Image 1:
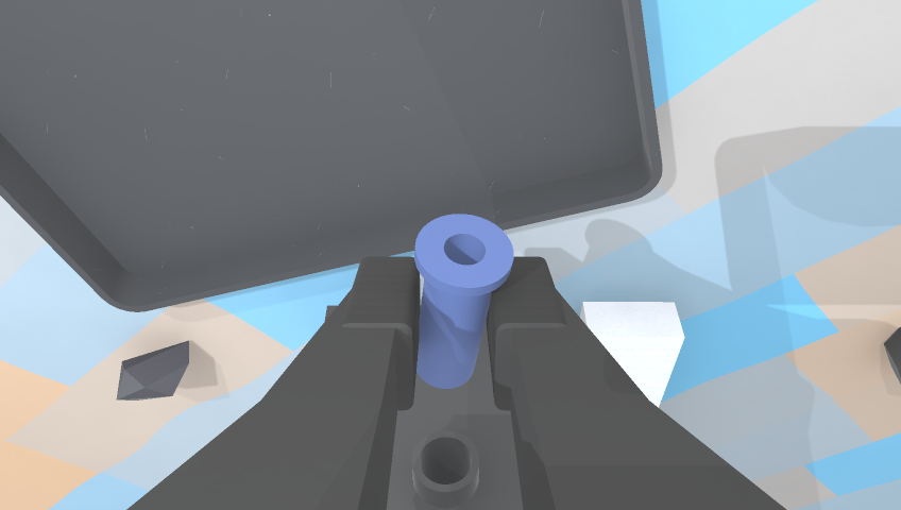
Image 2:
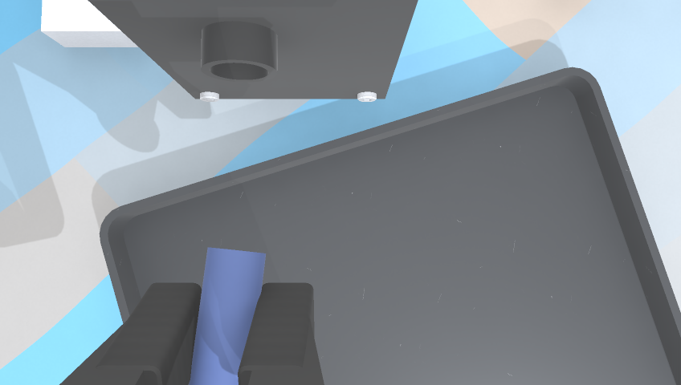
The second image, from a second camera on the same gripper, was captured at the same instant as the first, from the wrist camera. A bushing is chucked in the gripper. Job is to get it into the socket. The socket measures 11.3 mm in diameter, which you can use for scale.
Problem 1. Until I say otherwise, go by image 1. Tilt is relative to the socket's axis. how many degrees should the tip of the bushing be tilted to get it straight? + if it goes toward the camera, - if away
+4°

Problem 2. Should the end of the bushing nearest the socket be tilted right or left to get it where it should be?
right

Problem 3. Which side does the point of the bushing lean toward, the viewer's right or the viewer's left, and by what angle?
The viewer's left, 6°
